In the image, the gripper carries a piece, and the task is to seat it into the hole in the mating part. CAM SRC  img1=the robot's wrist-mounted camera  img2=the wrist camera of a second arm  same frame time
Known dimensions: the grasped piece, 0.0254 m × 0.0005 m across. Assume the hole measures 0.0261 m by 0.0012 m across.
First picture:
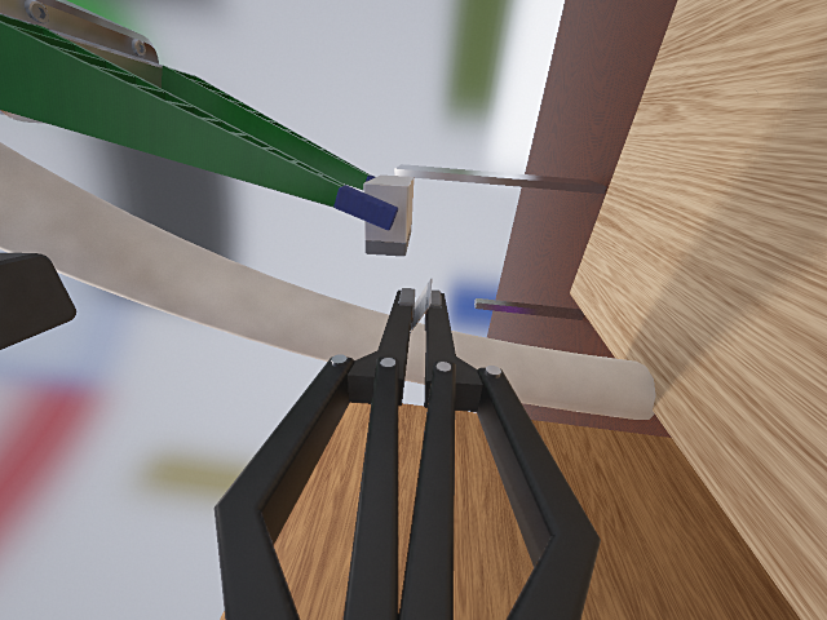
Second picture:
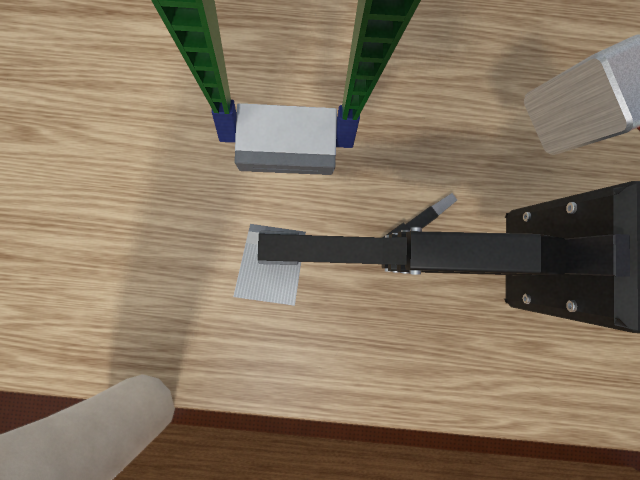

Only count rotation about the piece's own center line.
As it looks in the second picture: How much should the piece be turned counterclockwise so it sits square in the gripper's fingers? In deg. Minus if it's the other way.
-2

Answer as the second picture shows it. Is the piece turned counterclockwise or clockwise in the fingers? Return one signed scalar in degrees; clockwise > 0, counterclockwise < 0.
-2

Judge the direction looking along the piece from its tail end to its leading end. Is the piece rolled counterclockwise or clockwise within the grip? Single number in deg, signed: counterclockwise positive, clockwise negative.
2

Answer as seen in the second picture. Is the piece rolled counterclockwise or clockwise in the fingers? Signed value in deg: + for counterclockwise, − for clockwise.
2
